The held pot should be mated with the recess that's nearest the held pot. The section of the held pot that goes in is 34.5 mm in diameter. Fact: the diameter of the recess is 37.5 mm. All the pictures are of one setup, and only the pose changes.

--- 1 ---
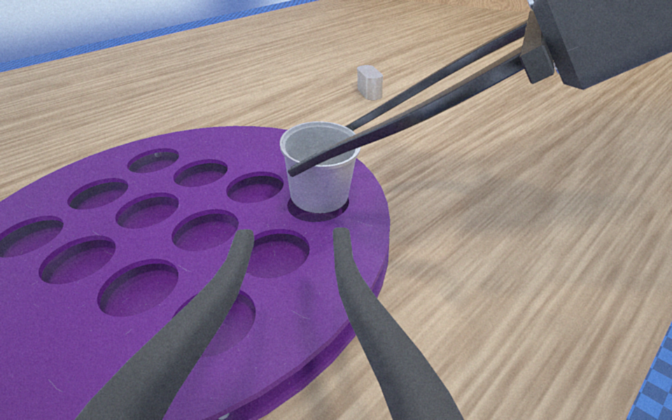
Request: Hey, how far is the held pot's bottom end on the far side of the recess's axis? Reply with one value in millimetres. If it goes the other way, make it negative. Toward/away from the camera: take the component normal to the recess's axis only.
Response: +2.5
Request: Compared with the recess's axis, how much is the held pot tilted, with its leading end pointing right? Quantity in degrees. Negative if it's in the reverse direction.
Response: -5
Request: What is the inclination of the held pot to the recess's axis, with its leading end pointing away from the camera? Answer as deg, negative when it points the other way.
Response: +7
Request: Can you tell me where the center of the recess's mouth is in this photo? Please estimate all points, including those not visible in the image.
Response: (318, 202)
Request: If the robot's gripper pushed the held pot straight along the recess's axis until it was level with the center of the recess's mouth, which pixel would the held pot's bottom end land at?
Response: (320, 200)
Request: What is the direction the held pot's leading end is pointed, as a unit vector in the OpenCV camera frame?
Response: [-0.04, 0.72, 0.69]

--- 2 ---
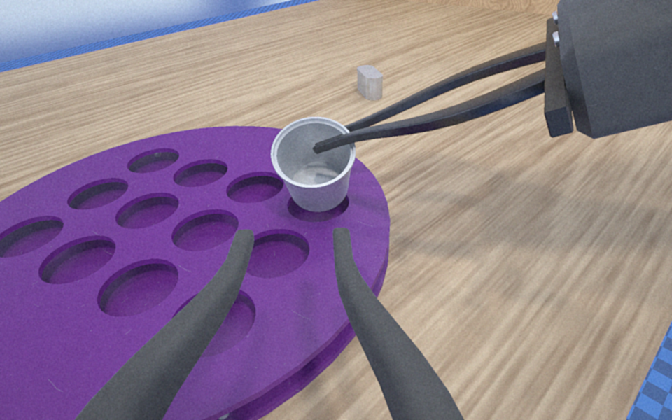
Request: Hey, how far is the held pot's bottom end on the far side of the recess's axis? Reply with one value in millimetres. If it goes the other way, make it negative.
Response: +2.9
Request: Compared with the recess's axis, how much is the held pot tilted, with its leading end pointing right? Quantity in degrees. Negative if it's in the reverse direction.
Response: +2
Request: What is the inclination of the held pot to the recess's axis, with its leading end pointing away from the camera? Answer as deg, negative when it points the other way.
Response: +27
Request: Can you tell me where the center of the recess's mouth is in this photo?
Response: (318, 202)
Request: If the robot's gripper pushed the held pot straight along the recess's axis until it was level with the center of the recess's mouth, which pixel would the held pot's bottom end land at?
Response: (320, 199)
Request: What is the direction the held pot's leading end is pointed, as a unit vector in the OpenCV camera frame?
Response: [0.05, 0.43, 0.90]

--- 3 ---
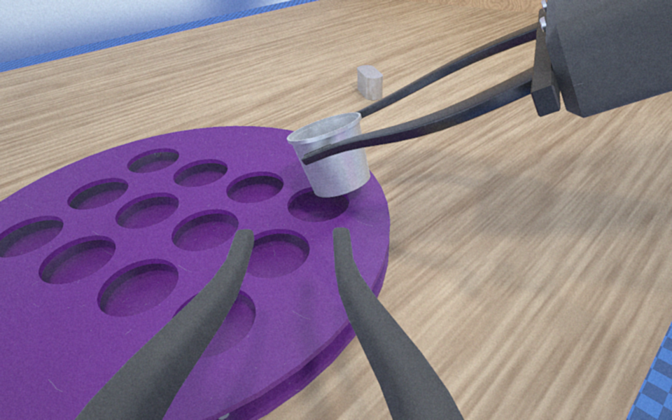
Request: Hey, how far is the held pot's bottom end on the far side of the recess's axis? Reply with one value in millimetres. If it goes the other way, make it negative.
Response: +4.7
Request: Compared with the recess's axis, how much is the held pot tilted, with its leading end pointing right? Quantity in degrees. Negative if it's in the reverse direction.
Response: +14
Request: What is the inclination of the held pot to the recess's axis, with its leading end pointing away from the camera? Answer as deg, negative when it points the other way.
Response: -13
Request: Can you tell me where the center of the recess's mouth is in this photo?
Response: (318, 202)
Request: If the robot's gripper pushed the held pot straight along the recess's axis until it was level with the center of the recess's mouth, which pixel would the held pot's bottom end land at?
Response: (342, 196)
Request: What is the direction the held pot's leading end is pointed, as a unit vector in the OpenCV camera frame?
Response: [0.30, 0.86, 0.40]

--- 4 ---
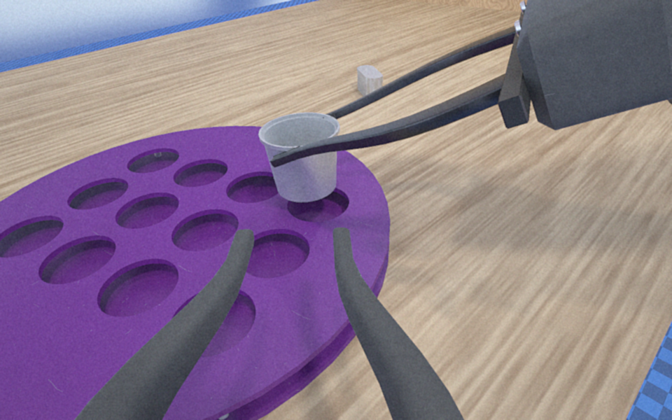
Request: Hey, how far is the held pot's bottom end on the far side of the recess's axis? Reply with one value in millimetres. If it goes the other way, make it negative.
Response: +2.6
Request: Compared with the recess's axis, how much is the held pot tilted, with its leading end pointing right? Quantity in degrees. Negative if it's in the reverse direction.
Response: +1
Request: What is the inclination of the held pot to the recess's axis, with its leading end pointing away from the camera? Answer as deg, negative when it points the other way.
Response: 0
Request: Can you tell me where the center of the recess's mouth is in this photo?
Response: (318, 202)
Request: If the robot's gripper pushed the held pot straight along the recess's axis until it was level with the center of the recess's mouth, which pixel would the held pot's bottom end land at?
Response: (308, 201)
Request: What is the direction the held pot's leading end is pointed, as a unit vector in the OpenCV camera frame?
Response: [0.08, 0.79, 0.60]

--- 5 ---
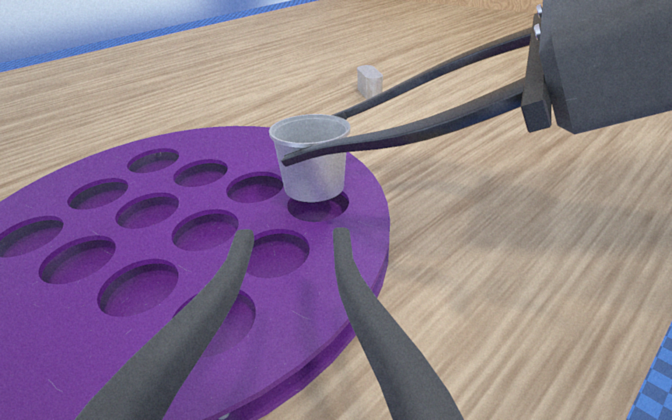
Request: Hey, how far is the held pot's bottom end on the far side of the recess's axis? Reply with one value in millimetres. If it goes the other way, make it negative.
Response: +0.1
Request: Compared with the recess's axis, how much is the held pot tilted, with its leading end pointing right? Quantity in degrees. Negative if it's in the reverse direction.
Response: -2
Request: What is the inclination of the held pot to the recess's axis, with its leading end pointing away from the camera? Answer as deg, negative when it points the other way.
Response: -4
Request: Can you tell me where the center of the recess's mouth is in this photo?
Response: (318, 202)
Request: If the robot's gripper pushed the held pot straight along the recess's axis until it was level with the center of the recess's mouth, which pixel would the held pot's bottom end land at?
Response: (316, 202)
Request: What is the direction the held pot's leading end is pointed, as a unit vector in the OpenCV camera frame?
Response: [0.04, 0.83, 0.55]

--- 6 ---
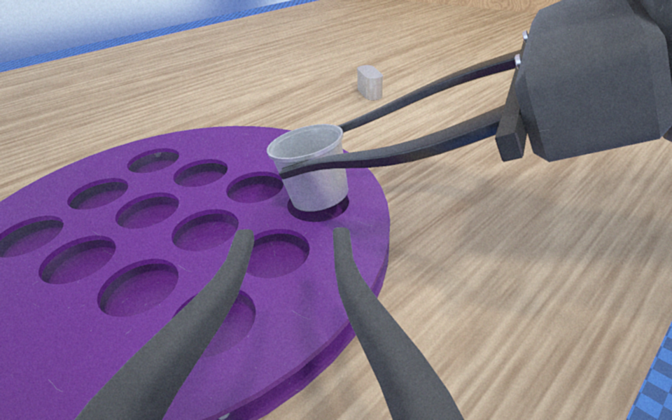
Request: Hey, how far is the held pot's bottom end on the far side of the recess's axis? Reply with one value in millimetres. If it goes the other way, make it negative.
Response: +3.1
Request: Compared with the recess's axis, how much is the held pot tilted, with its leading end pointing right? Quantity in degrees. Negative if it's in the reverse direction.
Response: +9
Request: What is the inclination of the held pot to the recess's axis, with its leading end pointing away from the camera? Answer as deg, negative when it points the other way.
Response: -5
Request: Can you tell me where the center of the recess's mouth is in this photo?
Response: (318, 202)
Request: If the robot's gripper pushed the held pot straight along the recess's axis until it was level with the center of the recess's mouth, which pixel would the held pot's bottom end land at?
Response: (320, 199)
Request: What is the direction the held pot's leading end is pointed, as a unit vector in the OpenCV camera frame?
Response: [0.23, 0.81, 0.54]

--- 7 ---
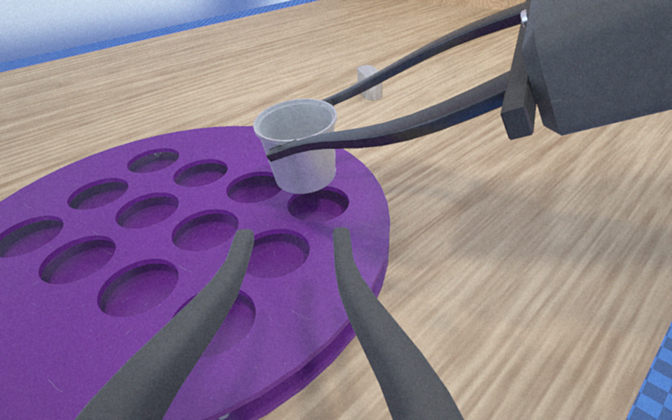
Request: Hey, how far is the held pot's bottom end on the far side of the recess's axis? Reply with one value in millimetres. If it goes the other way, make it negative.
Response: +1.7
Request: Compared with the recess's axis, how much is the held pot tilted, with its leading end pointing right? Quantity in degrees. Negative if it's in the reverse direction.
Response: +3
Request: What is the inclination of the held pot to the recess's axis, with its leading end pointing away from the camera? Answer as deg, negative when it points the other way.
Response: +5
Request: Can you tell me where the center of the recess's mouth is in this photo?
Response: (318, 202)
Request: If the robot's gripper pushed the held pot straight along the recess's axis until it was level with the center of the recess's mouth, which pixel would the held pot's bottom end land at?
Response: (308, 202)
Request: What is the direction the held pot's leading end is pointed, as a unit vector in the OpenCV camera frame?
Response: [0.11, 0.73, 0.68]

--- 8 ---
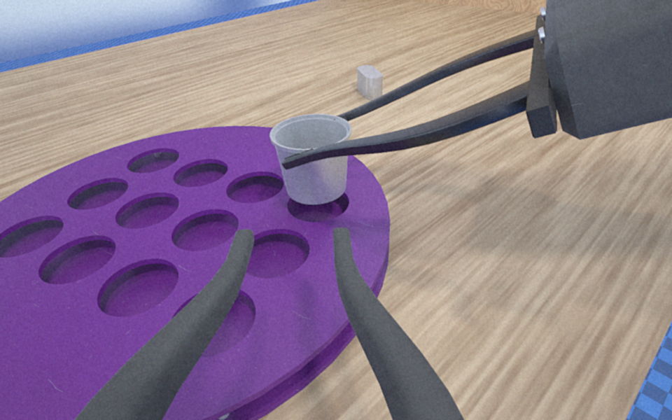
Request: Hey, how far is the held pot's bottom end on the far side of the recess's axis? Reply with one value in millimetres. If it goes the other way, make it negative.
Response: 0.0
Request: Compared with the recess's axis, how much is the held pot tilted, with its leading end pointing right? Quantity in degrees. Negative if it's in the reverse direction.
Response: 0
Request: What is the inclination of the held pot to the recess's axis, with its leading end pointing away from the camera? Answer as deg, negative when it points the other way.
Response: 0
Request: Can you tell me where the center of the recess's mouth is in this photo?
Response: (318, 202)
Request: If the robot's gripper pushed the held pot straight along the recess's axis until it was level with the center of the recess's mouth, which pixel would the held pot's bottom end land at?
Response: (318, 202)
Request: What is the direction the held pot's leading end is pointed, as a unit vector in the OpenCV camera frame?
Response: [0.06, 0.79, 0.61]
